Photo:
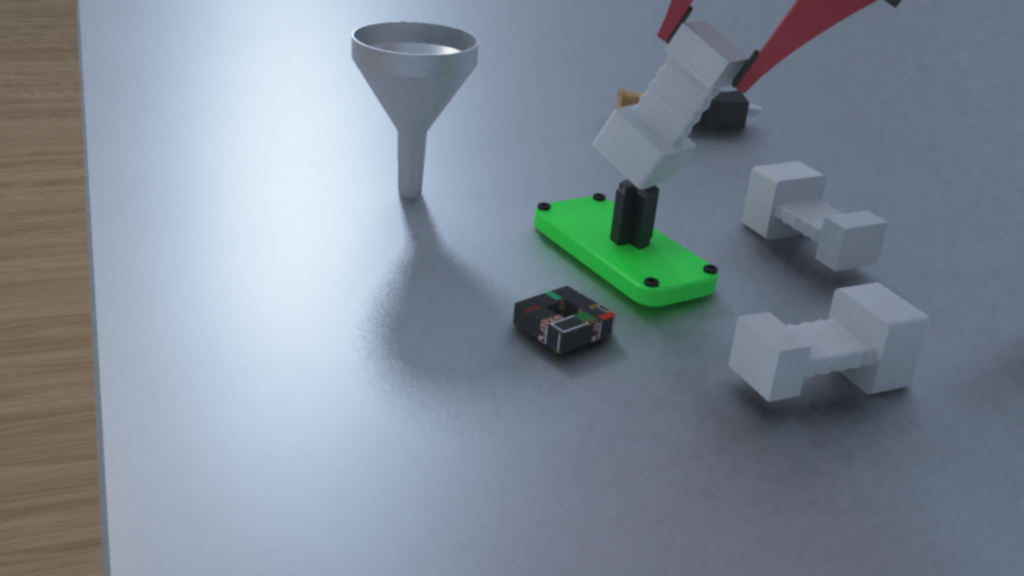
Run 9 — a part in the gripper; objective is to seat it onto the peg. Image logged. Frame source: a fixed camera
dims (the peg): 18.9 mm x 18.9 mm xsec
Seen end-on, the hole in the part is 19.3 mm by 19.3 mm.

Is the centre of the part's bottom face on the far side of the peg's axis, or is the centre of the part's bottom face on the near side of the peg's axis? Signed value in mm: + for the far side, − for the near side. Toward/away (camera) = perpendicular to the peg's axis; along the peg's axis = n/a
4.8
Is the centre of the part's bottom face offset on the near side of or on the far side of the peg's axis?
far side
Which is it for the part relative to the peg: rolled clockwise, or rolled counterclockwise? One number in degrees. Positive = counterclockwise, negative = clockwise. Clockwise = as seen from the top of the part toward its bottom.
21.6
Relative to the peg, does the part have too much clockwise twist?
No.
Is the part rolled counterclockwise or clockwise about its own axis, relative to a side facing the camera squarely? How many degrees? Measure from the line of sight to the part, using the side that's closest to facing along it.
clockwise, 18.5°
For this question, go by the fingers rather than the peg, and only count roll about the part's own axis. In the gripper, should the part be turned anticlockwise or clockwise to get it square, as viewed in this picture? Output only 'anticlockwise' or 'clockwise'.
anticlockwise
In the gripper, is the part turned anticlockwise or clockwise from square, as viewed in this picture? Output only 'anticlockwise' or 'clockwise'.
clockwise
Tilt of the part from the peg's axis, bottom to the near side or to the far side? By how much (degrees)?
far side, 6.8°
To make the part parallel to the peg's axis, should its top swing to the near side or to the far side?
far side
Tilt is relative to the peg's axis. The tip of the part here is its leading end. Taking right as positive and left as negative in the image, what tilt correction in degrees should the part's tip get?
24.7°
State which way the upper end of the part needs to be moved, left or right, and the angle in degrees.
Left, 24.7 degrees
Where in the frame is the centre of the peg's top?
[638, 185]
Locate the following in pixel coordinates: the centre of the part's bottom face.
[632, 162]
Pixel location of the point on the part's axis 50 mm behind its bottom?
[697, 69]
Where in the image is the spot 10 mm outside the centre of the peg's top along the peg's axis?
[641, 163]
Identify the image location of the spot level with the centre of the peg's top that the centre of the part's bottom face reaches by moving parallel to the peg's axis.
[629, 180]
